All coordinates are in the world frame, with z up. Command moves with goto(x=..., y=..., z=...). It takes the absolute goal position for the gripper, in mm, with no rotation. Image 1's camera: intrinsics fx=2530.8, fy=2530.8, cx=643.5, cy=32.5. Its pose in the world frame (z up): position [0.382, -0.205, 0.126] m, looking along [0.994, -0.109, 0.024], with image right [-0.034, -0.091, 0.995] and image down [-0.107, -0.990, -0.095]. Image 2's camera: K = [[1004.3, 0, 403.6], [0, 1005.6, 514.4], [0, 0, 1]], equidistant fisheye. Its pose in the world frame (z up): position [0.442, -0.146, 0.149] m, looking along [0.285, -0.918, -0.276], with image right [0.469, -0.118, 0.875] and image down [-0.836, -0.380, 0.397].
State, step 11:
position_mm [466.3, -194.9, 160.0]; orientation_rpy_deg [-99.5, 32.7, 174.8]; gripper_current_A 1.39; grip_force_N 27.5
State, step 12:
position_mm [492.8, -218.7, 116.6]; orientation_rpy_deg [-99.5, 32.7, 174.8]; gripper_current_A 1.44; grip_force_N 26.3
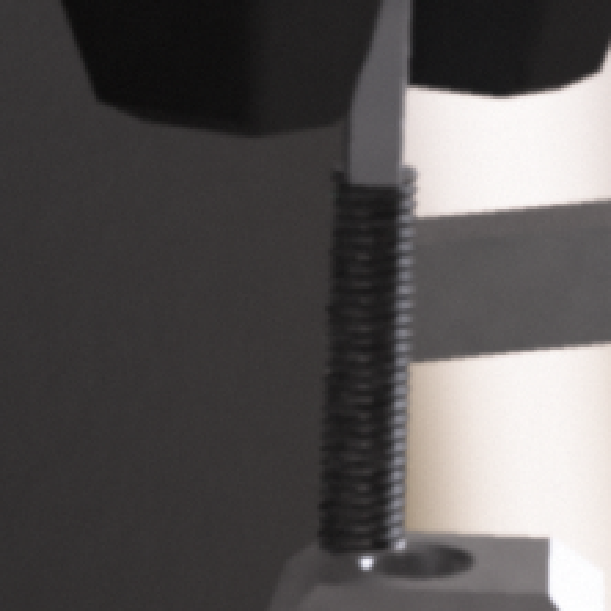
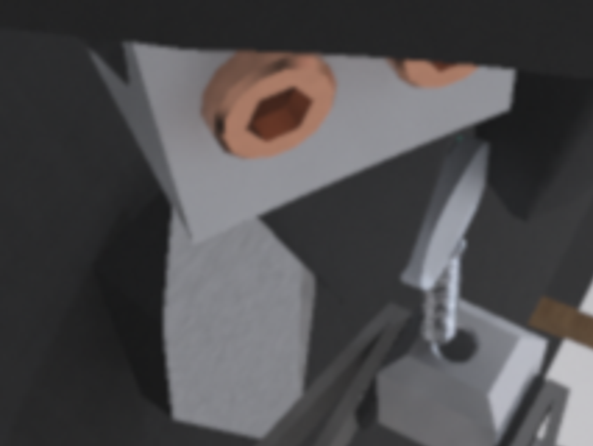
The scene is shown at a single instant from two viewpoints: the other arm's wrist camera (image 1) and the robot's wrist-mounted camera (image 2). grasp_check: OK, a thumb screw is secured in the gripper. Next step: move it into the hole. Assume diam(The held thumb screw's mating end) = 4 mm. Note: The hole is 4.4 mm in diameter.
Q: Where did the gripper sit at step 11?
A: [466.3, -194.9, 160.0]

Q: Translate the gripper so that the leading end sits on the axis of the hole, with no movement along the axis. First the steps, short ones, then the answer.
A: Now at [492.8, -218.7, 116.6]
Move by [-0.4, -0.4, 2.5]
x: 492.8 - 0.4 = 492.4
y: -218.7 - 0.4 = -219.1
z: 116.6 + 2.5 = 119.1
Answer: goto(x=492.4, y=-219.1, z=119.1)
